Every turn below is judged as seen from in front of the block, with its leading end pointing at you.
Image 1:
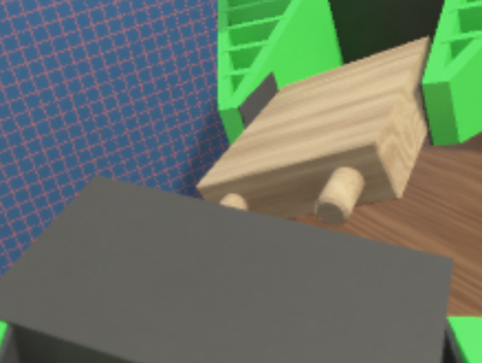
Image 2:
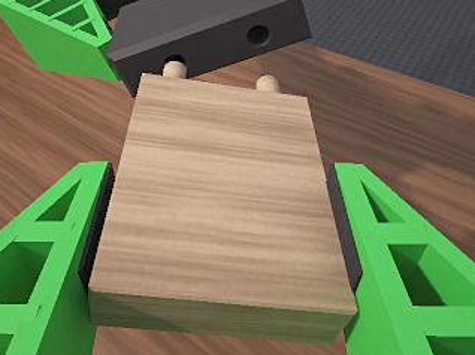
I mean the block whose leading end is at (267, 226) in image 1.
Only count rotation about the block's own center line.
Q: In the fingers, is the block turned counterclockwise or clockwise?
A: Counterclockwise
